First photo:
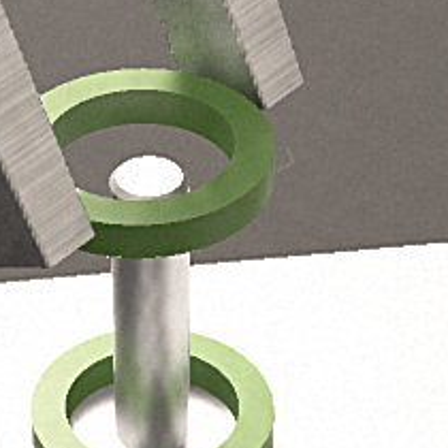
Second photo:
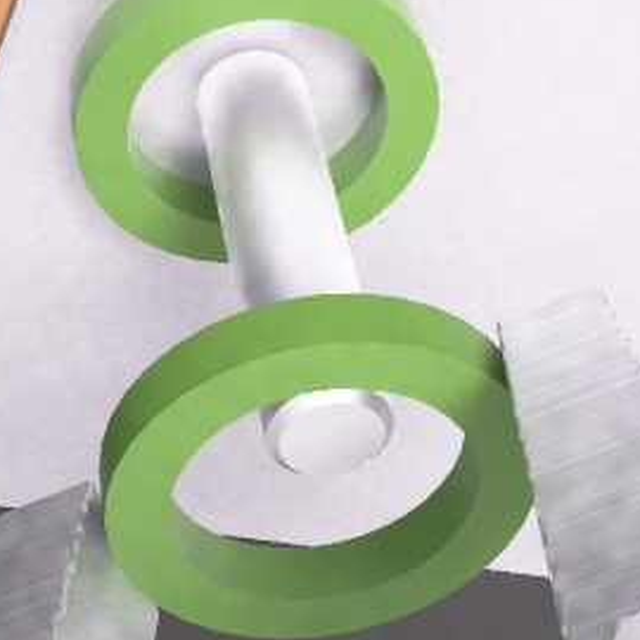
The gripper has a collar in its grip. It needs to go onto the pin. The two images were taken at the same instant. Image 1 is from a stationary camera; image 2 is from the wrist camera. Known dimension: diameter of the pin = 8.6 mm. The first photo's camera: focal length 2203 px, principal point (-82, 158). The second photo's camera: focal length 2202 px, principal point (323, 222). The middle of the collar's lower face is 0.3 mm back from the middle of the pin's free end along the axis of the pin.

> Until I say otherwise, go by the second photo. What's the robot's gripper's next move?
It's lined up and straight, so slide it straight on.
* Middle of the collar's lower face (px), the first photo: (140, 177)
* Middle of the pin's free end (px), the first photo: (149, 176)
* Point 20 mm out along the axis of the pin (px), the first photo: (147, 17)
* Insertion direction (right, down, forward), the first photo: [0.07, 0.81, 0.58]
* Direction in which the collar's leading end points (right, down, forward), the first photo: [0.08, 0.81, 0.59]
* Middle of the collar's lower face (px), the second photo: (314, 447)
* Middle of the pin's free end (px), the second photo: (332, 439)
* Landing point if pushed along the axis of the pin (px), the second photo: (313, 443)
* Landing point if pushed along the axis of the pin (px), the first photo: (140, 180)
